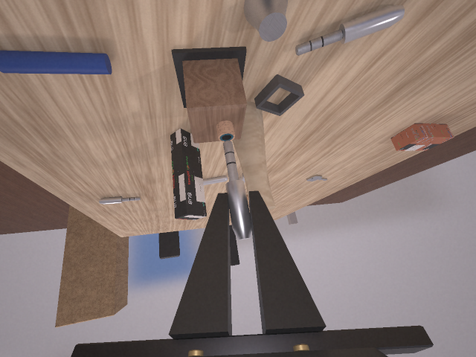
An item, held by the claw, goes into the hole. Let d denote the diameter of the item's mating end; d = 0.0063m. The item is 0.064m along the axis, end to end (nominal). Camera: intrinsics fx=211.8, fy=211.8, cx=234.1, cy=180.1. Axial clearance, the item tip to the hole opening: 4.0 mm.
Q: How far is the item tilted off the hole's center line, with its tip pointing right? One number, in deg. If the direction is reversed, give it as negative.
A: -1
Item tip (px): [227, 142]
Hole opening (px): [226, 137]
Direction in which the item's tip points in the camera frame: [-0.16, -0.93, 0.33]
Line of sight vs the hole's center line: 58 degrees
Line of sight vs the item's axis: 60 degrees
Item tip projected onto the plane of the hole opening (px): [226, 136]
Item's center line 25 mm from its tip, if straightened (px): [232, 176]
